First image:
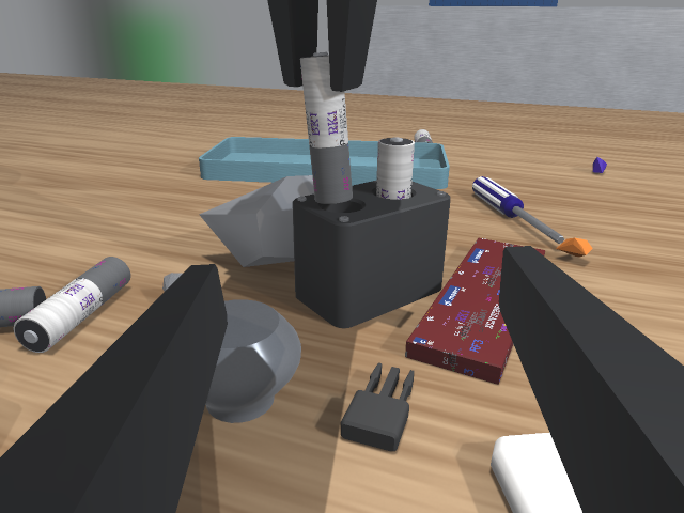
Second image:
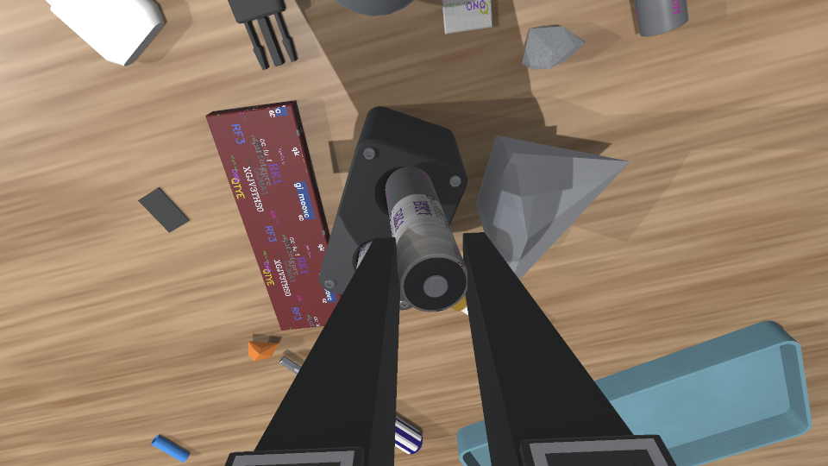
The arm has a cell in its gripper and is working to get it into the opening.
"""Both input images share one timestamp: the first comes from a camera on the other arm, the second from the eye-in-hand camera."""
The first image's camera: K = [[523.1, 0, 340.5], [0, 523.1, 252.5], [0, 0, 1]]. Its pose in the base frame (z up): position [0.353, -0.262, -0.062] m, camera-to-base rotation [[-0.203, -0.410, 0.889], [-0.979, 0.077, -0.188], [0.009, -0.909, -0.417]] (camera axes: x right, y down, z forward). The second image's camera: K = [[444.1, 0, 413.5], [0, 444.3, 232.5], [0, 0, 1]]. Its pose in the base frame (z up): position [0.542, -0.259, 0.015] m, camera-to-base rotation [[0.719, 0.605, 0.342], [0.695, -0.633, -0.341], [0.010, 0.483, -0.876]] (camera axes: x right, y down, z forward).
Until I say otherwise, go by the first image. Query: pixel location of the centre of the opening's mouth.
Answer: [341, 204]
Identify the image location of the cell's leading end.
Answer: [333, 199]
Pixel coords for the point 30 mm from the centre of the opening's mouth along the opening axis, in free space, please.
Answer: [342, 143]
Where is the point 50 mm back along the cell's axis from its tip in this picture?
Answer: [324, 91]
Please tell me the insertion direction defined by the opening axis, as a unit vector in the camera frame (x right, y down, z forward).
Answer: [-0.01, 0.91, 0.42]
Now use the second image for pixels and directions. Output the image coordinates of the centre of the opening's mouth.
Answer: [403, 194]
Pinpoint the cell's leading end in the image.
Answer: [408, 188]
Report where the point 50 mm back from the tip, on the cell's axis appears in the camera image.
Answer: [427, 255]
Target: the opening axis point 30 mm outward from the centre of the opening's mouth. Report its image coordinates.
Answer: [403, 230]
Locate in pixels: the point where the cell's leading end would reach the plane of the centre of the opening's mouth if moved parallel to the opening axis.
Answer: [408, 185]
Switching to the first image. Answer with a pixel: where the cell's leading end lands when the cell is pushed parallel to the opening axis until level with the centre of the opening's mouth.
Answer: [333, 206]
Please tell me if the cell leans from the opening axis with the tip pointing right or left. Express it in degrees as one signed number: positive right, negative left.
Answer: 5
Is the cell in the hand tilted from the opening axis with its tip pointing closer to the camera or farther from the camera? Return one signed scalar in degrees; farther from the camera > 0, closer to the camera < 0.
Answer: -3
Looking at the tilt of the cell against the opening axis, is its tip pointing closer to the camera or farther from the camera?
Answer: closer
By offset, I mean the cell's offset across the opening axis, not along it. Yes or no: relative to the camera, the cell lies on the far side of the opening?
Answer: No
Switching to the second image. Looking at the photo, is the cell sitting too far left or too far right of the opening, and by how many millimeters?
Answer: Too far right, 2 mm
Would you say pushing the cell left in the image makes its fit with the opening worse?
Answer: No
